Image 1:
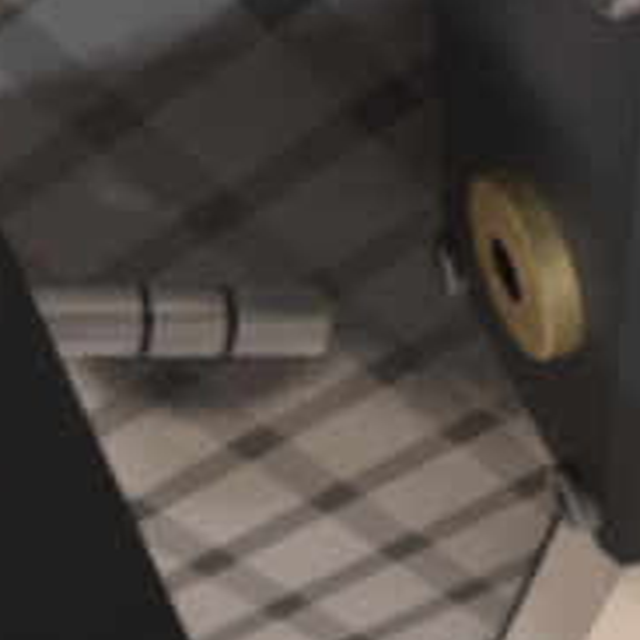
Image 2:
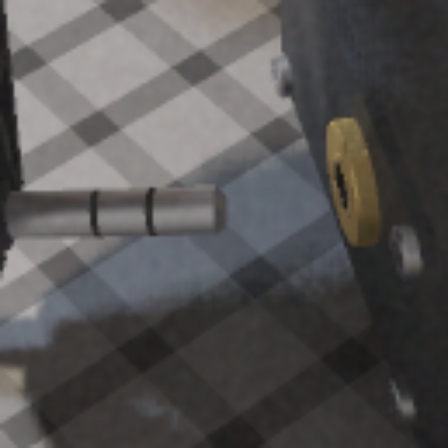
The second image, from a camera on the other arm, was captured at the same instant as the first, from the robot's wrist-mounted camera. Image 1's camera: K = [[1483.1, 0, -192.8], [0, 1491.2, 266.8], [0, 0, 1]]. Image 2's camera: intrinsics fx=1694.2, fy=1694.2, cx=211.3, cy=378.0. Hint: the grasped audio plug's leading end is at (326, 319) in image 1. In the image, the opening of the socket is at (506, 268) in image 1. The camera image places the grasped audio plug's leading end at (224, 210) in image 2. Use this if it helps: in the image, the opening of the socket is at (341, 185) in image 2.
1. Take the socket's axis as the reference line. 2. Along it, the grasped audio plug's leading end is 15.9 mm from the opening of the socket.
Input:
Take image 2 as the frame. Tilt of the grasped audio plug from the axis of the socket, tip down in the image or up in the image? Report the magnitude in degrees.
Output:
Down, 10°

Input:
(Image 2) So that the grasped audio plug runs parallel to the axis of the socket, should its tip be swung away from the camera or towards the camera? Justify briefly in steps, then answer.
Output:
If it were straight, the grasped audio plug would be seen about 84° from end-on
It's seen about 101° from end-on
Its rear end leans 101 - 84 = 17° away from the camera, so its tip points towards the camera
=> Away
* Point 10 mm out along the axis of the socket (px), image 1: (392, 301)
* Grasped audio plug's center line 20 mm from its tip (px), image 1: (106, 320)
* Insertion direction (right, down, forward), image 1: [0.94, -0.29, -0.18]
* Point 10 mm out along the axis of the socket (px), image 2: (268, 200)
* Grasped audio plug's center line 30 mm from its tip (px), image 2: (6, 215)
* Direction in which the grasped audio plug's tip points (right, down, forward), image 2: [0.98, 0.00, -0.20]
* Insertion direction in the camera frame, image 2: [0.97, -0.21, 0.08]
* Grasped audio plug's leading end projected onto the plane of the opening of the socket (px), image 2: (341, 185)
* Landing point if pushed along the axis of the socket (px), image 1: (506, 268)

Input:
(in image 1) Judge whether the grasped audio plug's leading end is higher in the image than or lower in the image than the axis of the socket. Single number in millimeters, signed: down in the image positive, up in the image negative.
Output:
0.0
